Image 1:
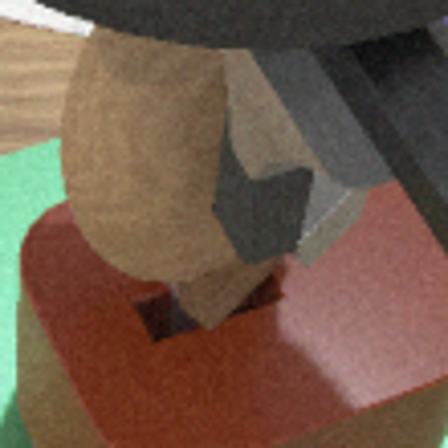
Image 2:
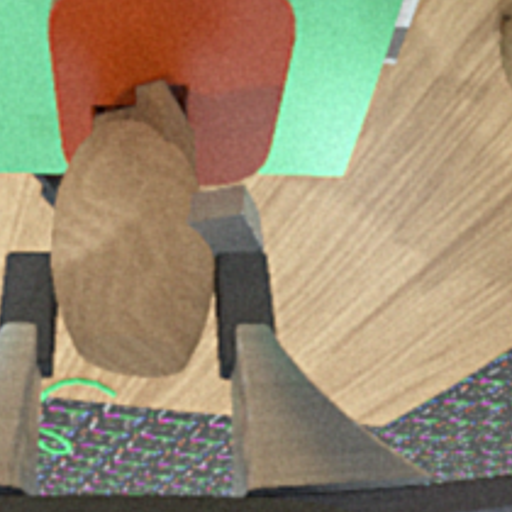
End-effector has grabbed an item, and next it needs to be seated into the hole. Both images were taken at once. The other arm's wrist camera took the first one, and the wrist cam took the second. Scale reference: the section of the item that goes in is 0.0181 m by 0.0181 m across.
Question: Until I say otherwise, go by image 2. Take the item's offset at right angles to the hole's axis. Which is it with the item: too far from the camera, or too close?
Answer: Too close to the camera, 2.3 mm.
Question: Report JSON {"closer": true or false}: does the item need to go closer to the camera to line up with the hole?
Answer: {"closer": false}
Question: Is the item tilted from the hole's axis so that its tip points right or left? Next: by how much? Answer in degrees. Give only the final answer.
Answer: Right, 1 deg
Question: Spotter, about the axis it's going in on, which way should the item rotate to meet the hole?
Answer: Clockwise
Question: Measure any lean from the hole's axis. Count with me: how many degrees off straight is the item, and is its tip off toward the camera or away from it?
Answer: 7 degrees, toward the camera.
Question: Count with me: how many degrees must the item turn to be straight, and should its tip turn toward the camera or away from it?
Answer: 7 degrees, away from the camera.
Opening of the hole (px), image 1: (189, 264)
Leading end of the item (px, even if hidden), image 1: (205, 255)
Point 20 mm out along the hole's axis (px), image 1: (201, 176)
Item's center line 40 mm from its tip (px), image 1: (193, 74)
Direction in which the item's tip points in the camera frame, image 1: [0.08, 0.59, 0.80]
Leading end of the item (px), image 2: (139, 115)
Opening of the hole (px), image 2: (139, 119)
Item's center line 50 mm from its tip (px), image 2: (133, 347)
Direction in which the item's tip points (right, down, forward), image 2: [0.03, -0.90, 0.42]
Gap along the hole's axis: 1.1 mm
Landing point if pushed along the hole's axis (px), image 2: (139, 111)
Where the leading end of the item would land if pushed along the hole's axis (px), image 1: (204, 259)
